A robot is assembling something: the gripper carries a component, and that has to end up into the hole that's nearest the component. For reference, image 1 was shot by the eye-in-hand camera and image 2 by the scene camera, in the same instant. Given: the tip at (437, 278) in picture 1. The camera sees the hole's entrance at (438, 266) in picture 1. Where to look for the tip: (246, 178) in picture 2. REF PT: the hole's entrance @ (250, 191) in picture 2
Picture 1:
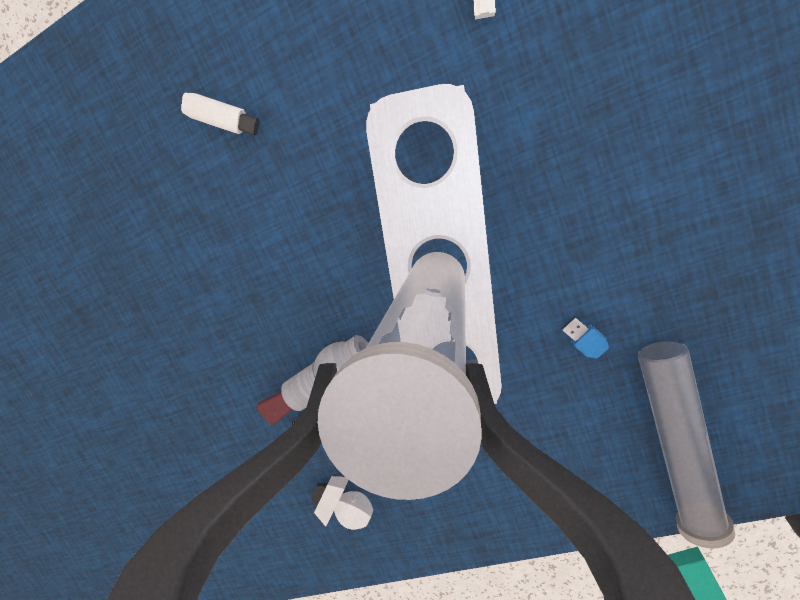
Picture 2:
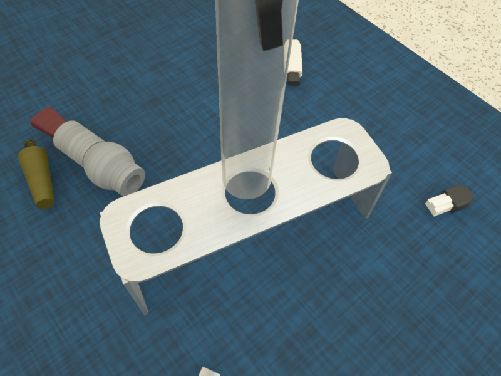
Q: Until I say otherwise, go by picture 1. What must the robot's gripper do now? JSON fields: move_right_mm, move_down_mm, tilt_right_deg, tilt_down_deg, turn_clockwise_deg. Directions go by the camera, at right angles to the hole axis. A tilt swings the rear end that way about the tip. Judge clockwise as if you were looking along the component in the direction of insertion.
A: {"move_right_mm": -1.1, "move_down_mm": -2.8, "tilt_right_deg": -3, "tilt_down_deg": 1, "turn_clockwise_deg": 0}
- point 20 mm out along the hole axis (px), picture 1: (434, 274)
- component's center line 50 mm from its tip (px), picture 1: (430, 306)
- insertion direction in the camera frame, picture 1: [0.18, -0.28, 0.94]
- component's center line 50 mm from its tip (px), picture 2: (249, 124)
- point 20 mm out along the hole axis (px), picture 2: (250, 172)
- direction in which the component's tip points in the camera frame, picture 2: [-0.04, 0.49, 0.87]
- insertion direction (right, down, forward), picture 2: [-0.02, 0.53, 0.85]
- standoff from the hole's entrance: 16.9 mm
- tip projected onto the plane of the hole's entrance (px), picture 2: (246, 193)
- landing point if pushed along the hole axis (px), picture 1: (440, 271)
